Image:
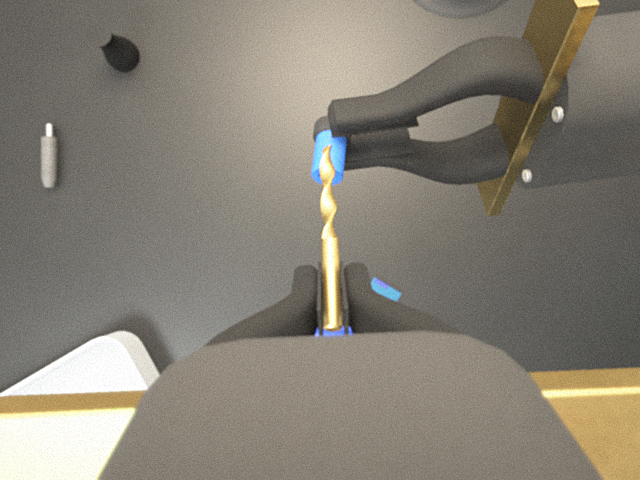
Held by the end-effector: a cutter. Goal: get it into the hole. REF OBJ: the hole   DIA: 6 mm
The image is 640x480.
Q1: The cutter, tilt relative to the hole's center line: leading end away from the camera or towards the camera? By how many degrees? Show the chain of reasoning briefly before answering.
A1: Leading end at (326, 149)
50 mm back along its center line: (331, 289)
If it were straight, that would be at (309, 286)
The difference has a component of 1.3 px away from the camera
At about 1.4 px/mm, that's 1.3 / 1.4 = 0.9 mm
Its back end leans asin(0.9 / 50) = 1° that way, so its leading end points towards the camera
Answer: 1° towards
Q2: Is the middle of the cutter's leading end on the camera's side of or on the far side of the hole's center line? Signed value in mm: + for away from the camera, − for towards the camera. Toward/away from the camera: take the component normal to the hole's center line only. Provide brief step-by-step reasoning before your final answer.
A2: Leading end at (326, 149), hole at (327, 176)
Gap along the axis ≈ 0.3 mm
Pushed straight in, it lands at (326, 148)
Its miss has a component of 27.7 px towards the camera
Scale that way ≈ 1.78 px/mm
Offset = 27.7 / 1.78 = 15.6 mm
Answer: -15.6
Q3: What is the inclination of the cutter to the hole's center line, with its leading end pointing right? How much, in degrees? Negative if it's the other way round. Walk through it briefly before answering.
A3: Leading end at (326, 149)
50 mm back along its center line: (331, 289)
If it were straight, that would be at (309, 286)
The difference has a component of 22.1 px right
At about 3.5 px/mm, that's 22.1 / 3.5 = 6.3 mm
Its back end leans asin(6.3 / 50) = 7° that way, so its leading end points left
Answer: -7
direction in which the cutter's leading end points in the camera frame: [-0.02, -0.89, 0.46]
